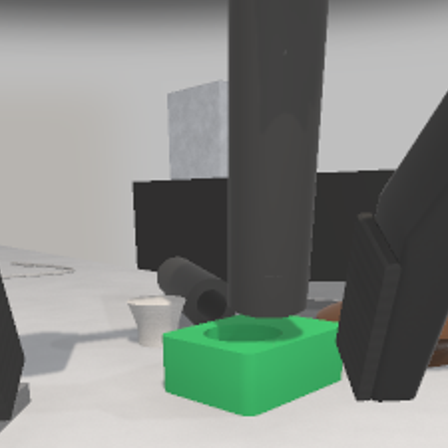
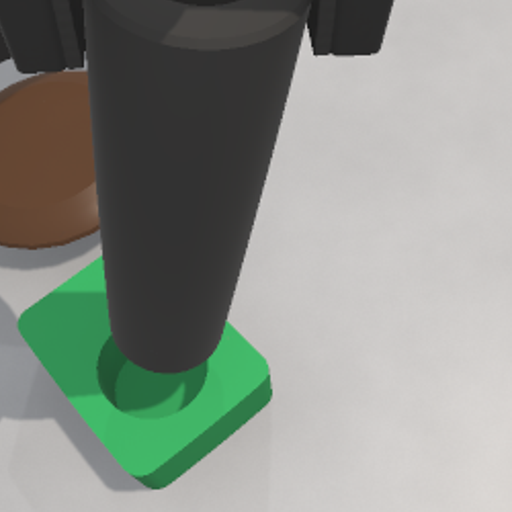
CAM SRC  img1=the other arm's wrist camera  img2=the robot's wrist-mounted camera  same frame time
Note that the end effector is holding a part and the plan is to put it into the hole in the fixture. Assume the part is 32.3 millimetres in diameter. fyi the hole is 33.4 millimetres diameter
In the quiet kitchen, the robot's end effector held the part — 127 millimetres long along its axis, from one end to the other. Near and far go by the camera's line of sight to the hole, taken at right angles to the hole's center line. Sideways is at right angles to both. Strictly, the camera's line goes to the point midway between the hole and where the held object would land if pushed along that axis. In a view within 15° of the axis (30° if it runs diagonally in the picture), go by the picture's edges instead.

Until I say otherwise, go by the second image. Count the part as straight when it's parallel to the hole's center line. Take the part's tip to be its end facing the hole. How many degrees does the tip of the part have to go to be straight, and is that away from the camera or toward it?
6°, toward the camera

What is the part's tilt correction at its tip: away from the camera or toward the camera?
The tip needs 6° toward the camera.

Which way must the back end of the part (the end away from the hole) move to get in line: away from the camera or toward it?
Away from the camera

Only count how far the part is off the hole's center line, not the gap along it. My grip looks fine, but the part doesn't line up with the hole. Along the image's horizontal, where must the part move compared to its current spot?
To the left of it.

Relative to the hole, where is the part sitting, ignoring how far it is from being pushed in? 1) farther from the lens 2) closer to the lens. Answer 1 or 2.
1

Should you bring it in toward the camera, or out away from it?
In toward the camera

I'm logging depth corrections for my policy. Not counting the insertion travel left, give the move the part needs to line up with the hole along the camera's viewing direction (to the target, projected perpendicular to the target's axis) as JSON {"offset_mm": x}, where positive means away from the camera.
{"offset_mm": -5}

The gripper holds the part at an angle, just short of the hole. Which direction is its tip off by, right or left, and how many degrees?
Left, 10 degrees
